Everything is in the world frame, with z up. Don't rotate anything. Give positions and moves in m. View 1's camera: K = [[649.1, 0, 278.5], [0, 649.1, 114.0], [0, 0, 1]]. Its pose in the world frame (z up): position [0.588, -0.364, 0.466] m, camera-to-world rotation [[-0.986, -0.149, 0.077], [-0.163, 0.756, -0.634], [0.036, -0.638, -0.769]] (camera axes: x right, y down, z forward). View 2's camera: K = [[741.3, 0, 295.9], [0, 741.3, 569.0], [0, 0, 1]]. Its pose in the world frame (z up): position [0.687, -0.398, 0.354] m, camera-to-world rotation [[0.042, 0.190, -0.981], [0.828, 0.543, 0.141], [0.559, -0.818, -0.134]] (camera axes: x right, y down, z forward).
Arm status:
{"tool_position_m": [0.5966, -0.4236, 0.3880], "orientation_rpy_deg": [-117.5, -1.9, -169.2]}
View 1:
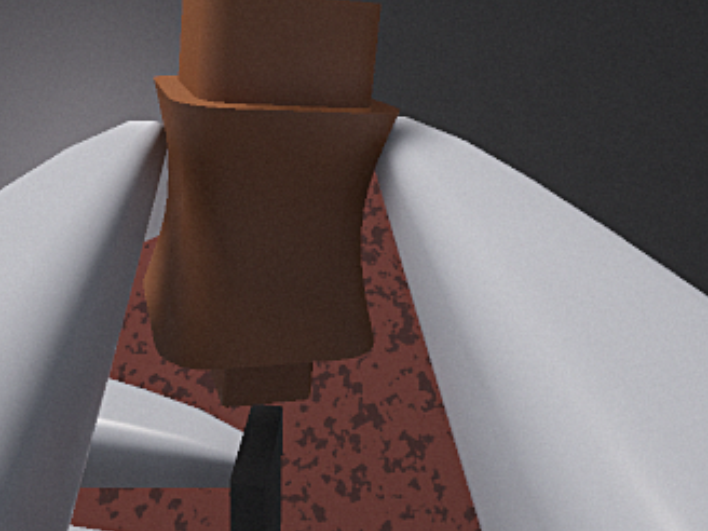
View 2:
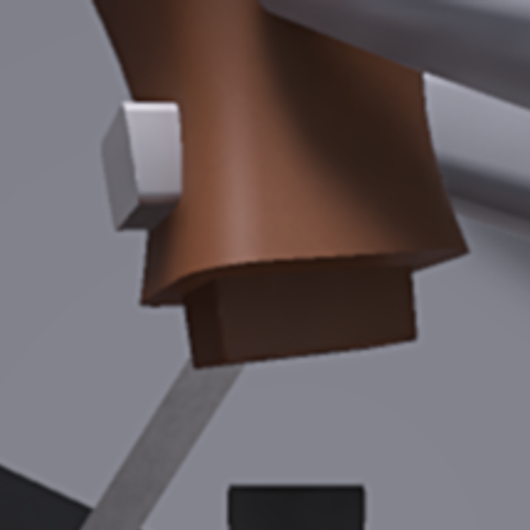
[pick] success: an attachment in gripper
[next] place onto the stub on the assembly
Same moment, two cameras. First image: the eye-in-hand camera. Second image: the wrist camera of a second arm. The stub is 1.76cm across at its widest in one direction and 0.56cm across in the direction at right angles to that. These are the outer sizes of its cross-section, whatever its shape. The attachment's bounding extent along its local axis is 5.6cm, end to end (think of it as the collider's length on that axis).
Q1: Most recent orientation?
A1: [-117.5, -1.9, -169.2]
